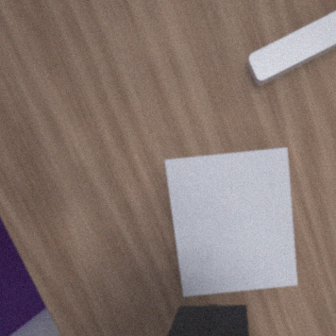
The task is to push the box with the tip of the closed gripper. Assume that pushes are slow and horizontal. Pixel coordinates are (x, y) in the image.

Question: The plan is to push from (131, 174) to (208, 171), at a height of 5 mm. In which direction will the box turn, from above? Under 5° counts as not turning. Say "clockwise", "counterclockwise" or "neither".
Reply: clockwise
